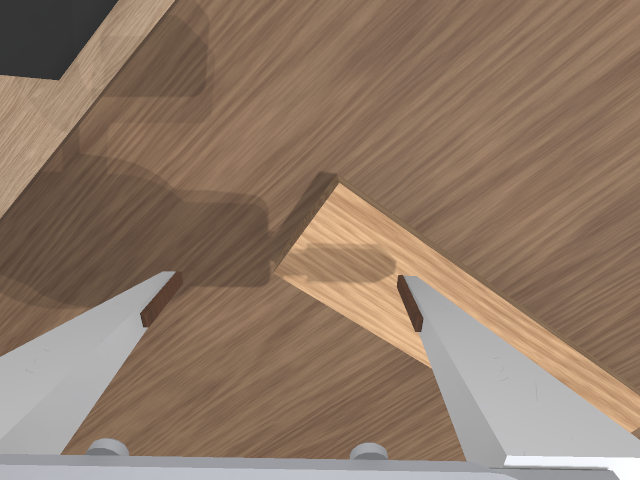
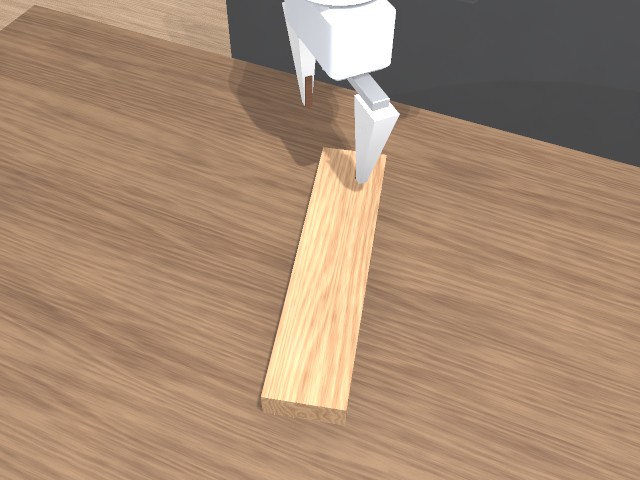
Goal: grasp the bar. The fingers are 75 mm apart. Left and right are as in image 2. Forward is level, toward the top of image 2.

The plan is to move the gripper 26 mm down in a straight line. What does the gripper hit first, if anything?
The bar
